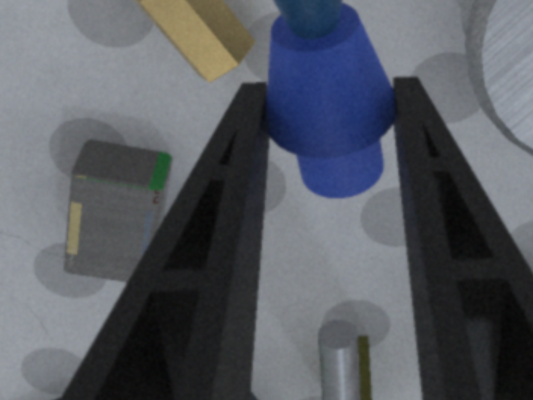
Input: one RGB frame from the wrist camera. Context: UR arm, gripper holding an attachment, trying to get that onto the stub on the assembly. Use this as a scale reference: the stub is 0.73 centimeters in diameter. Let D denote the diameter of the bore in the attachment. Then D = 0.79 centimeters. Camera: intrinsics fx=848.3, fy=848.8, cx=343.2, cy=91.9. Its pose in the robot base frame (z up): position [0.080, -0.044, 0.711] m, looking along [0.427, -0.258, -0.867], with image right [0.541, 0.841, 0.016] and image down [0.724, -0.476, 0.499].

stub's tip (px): [337, 334]
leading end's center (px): [342, 169]
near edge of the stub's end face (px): [338, 349]
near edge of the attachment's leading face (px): [345, 199]
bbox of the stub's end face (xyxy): [317, 319, 357, 349]
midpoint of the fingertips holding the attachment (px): [330, 102]
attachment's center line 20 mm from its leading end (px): [323, 68]
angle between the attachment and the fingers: 82 degrees
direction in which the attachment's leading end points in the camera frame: [0.14, 0.77, 0.62]
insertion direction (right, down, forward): [0.03, 0.87, 0.50]
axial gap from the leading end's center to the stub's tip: 38.8 mm
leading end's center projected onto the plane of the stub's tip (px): [350, 347]
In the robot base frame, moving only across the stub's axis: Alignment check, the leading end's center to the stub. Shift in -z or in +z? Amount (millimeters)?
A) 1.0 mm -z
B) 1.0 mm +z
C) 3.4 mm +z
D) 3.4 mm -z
D
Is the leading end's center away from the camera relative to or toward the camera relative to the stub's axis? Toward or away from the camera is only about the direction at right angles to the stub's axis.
toward
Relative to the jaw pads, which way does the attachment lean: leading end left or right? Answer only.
right
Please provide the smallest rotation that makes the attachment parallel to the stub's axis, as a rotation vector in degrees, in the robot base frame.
[-4, -8, -6]
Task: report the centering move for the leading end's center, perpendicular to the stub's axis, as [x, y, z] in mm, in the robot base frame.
[-1.1, -1.9, -3.4]
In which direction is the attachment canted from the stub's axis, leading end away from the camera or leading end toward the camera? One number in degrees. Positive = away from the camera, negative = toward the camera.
9
